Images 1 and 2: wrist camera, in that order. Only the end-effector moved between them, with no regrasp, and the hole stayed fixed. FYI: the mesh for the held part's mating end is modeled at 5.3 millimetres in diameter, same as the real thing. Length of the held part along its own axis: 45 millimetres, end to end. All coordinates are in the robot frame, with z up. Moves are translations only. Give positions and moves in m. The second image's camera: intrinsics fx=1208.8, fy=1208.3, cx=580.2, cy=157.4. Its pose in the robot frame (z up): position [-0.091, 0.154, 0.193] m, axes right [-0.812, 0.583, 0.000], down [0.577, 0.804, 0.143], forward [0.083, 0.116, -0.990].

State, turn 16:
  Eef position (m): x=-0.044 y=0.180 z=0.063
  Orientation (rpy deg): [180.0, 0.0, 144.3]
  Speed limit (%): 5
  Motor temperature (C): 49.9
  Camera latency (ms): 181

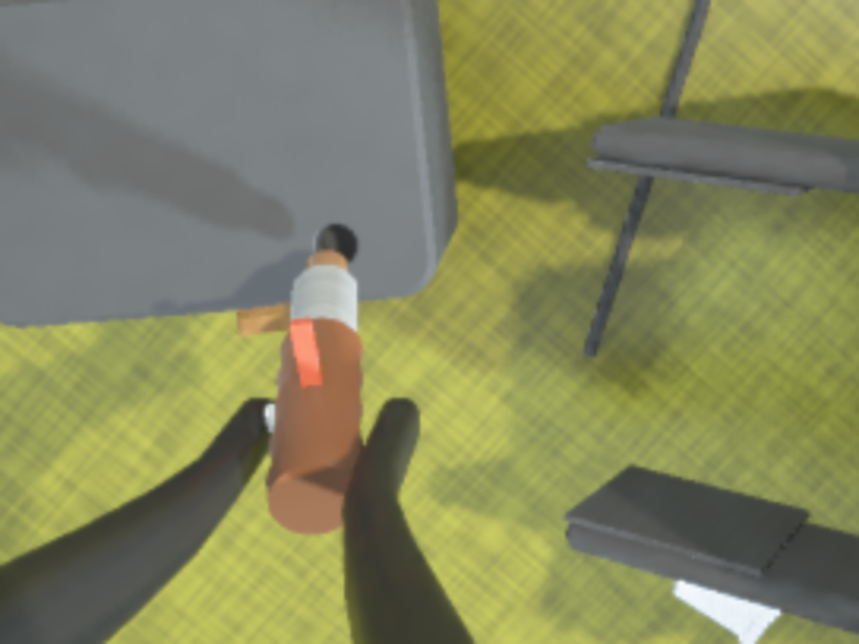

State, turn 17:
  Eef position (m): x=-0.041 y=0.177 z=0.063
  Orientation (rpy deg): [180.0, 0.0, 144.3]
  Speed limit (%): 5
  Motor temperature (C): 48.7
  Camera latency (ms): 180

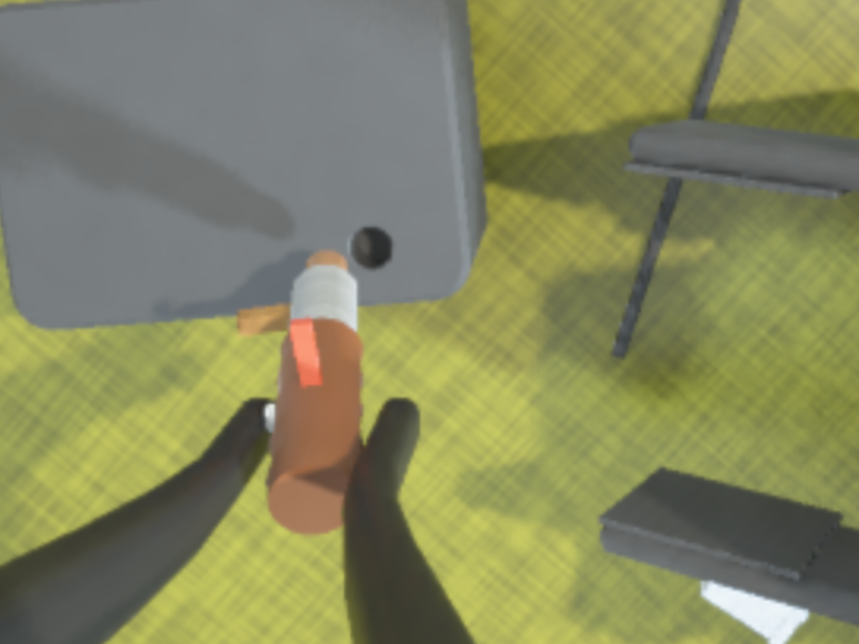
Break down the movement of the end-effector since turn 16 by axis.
x=0.003 y=-0.003 z=0.000
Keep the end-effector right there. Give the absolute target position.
x=-0.041 y=0.177 z=0.063
